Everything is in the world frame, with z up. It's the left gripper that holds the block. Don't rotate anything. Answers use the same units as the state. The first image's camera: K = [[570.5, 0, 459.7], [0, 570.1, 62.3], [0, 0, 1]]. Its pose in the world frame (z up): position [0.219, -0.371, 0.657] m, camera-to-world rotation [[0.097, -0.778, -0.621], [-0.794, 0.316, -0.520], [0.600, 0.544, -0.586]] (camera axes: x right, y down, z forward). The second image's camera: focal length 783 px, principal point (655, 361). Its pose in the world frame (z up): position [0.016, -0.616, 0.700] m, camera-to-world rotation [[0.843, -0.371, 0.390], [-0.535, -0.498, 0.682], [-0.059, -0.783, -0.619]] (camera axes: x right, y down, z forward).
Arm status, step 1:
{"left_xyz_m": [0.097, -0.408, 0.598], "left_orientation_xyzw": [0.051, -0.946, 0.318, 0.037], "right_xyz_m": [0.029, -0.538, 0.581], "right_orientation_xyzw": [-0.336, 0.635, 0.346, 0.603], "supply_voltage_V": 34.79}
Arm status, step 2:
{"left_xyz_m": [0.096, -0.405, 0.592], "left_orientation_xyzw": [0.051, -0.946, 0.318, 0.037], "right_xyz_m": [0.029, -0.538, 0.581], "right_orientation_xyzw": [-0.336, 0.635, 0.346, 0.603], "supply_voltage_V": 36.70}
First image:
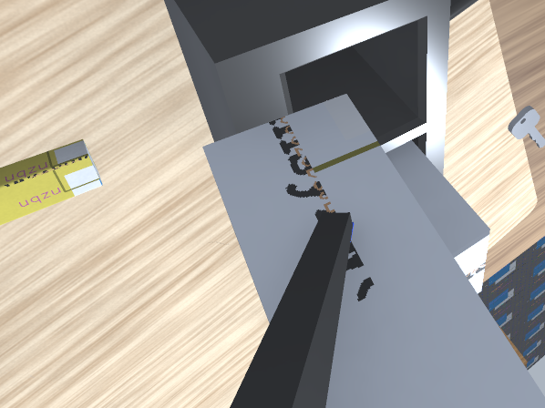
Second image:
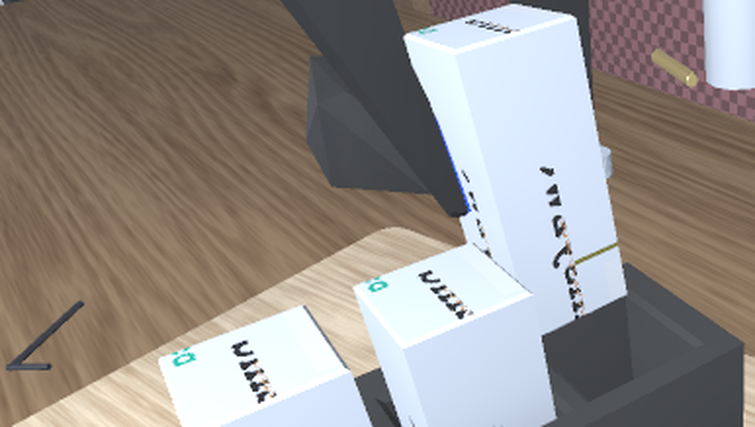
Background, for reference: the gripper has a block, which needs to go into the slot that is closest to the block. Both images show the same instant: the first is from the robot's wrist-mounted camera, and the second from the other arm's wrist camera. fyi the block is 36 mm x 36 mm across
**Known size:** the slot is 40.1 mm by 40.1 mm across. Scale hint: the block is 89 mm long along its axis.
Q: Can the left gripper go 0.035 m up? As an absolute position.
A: [0.096, -0.405, 0.627]
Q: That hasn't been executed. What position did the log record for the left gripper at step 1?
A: [0.097, -0.408, 0.598]
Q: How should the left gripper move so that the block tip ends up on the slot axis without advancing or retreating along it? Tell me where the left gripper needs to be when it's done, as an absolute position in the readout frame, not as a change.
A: [0.102, -0.431, 0.592]
